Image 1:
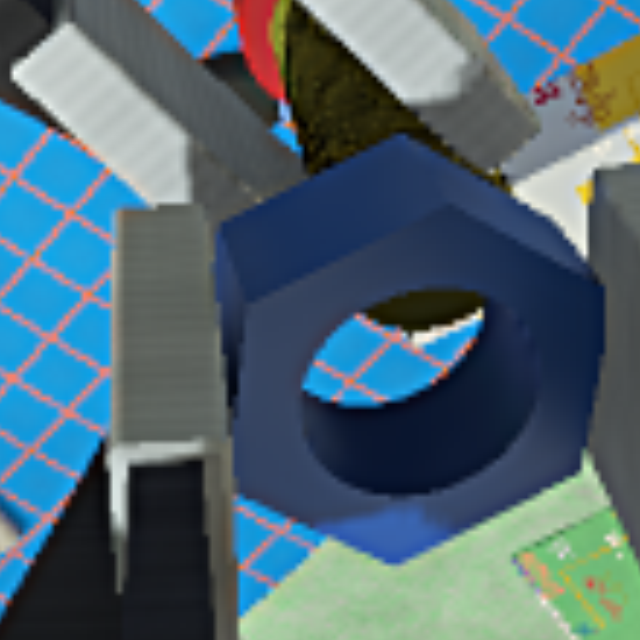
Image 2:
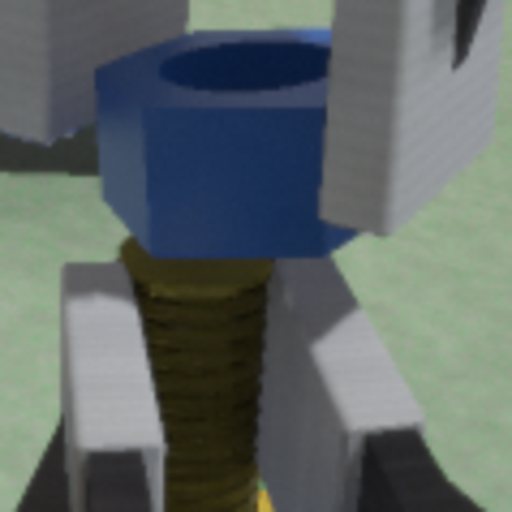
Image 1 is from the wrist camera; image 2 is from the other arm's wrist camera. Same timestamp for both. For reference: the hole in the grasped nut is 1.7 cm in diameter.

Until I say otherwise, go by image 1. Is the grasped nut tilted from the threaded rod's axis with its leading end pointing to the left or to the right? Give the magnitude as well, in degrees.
left, 5°

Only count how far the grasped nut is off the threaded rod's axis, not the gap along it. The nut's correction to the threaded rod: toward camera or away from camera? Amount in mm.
Toward camera, 1 mm.

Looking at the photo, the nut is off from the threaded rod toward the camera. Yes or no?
No
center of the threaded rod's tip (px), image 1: (427, 248)
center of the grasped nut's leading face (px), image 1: (377, 309)
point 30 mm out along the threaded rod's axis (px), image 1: (503, 445)
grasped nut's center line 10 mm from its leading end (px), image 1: (409, 371)
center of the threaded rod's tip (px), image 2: (198, 249)
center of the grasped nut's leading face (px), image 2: (256, 203)
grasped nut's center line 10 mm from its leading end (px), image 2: (252, 102)
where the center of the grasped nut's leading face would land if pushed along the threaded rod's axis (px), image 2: (253, 253)
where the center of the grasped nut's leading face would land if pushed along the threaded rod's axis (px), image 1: (368, 279)
